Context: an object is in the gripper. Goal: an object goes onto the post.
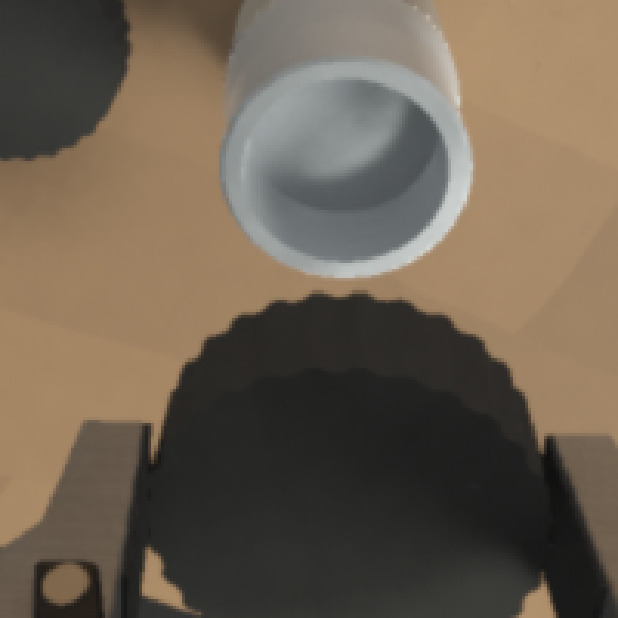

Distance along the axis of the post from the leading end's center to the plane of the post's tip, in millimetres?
42.8 mm
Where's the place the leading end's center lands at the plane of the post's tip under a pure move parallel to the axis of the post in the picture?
(339, 263)
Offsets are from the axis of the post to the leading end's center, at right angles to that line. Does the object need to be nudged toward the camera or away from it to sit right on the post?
Toward it
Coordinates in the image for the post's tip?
(345, 173)
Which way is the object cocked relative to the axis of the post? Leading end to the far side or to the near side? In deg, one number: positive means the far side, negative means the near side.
-0.5
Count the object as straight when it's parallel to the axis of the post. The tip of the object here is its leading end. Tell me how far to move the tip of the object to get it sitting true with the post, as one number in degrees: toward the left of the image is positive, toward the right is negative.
2.9°
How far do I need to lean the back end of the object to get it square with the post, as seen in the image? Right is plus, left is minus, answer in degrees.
2.9°
